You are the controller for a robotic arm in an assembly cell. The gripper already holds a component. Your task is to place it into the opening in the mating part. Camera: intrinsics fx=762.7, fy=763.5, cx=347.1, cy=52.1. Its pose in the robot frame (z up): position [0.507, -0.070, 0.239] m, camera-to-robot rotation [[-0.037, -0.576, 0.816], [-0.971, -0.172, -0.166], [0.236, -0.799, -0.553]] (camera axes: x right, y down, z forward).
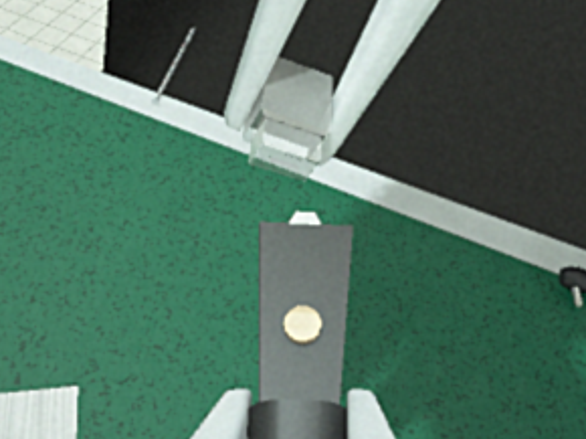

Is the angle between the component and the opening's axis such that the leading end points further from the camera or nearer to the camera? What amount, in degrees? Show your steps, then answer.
If it were straight, the component would be seen about 54° from end-on
It's seen about 55° from end-on
Its rear end leans 55 - 54 = 1° further from the camera, so its leading end points nearer to the camera
=> 1 deg nearer

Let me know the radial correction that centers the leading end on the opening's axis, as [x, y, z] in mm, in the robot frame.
[1.4, 2.3, -11.9]

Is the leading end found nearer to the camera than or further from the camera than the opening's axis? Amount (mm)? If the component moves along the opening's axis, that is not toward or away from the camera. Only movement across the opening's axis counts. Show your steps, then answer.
Leading end at (305, 213), opening at (284, 163)
Gap along the axis ≈ 19.9 mm
Pushed straight in, it lands at (309, 124)
Its miss has a component of 40.4 px nearer to the camera
Scale that way ≈ 3.53 px/mm
Offset = 40.4 / 3.53 = 11.4 mm
=> 11.4 mm nearer

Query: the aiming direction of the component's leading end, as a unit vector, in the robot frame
[0.99, 0.00, 0.14]

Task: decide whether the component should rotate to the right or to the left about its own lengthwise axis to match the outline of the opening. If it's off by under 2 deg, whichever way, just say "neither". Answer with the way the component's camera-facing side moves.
right

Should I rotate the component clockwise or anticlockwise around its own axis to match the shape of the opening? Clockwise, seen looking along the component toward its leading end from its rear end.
clockwise

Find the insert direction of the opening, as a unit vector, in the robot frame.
[0.99, 0.00, 0.12]

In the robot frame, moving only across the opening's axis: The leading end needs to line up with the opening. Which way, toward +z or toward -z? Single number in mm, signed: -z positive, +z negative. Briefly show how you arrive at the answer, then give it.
Move to the right ≈ -4.2 mm, along [-0.02, -0.99, 0.16]
Move further from the camera ≈ 11.5 mm, along [0.11, -0.16, -0.98]
z: -4.2 × 0.16 + 11.5 × -0.98 = -11.9 mm
=> 11.9
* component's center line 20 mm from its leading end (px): (301, 328)
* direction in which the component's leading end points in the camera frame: [-0.01, -0.68, 0.73]
